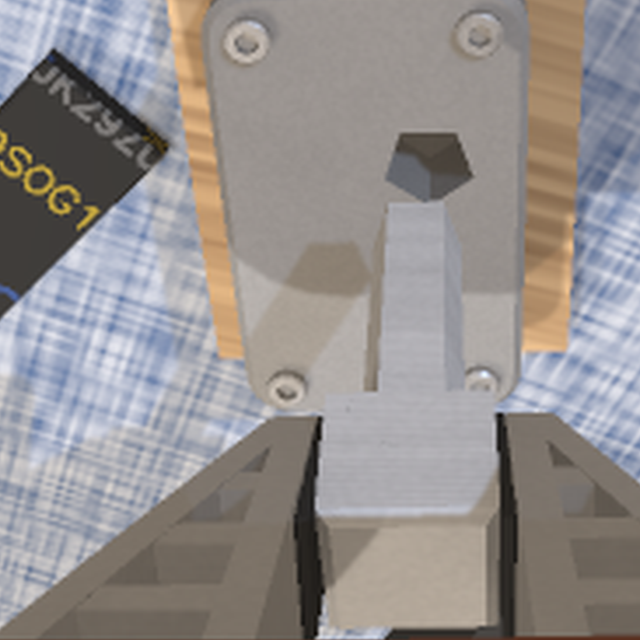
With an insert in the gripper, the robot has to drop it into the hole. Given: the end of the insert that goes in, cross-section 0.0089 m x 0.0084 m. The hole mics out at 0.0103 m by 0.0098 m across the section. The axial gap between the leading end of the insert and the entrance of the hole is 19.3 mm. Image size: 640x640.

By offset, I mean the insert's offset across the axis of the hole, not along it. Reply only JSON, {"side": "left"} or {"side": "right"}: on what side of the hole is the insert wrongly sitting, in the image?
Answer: {"side": "left"}

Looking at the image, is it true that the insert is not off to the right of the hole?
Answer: Yes

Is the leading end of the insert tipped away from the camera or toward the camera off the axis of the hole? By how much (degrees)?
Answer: 0°

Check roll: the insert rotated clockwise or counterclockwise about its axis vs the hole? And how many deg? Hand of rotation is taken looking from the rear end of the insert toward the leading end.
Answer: 0°

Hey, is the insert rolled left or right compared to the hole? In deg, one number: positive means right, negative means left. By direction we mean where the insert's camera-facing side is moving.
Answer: 0

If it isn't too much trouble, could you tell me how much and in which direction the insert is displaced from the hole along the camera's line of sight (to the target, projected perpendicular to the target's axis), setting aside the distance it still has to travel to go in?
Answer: 3.0 mm toward the camera

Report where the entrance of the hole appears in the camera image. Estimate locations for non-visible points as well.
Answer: [428, 166]

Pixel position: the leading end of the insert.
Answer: [416, 234]

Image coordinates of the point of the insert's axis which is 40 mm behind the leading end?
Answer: [411, 517]

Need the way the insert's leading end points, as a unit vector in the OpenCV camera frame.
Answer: [-0.01, -0.70, 0.72]

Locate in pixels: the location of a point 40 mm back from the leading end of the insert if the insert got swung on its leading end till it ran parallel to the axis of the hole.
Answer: [411, 517]

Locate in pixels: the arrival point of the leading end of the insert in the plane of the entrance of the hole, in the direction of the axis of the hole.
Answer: [418, 143]
